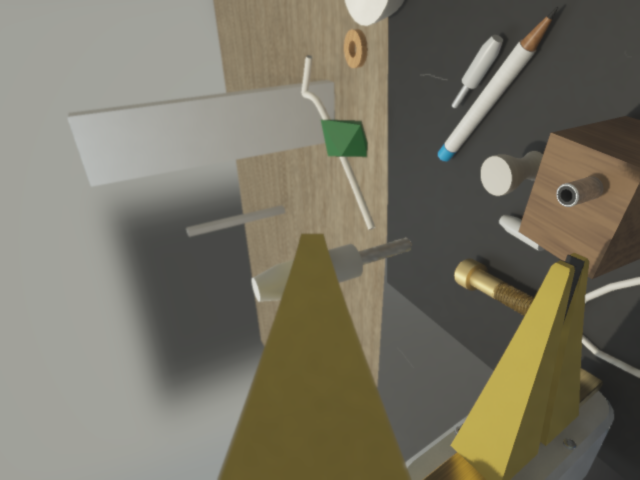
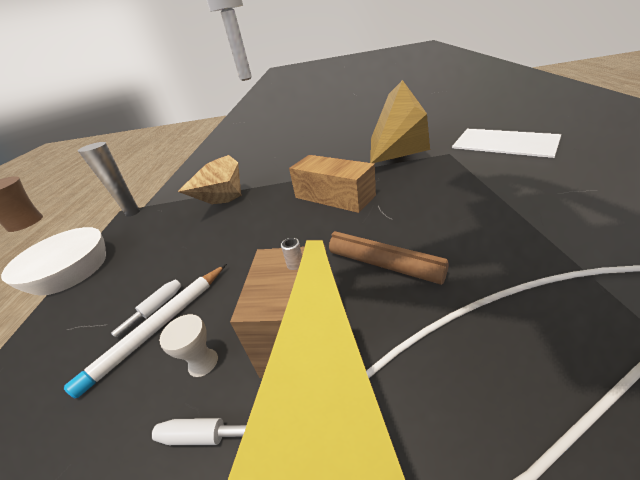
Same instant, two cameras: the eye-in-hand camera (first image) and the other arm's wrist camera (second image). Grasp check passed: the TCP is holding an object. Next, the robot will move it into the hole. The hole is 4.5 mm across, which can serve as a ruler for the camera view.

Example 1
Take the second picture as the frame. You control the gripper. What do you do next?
It's lined up and straight, so push it straight in.
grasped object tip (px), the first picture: (408, 243)
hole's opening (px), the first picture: (566, 195)
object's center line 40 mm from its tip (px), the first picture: (278, 282)
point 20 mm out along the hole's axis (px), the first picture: (524, 208)
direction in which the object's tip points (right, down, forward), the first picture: [0.90, -0.25, 0.35]
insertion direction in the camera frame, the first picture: [0.90, -0.25, 0.36]
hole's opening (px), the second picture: (289, 242)
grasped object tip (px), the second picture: (246, 79)
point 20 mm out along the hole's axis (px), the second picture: (279, 204)
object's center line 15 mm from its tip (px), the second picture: (230, 21)
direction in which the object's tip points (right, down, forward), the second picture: [0.15, 0.78, 0.60]
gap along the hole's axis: 66 mm
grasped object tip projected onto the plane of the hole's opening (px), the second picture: (289, 242)
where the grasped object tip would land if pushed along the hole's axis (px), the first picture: (566, 195)
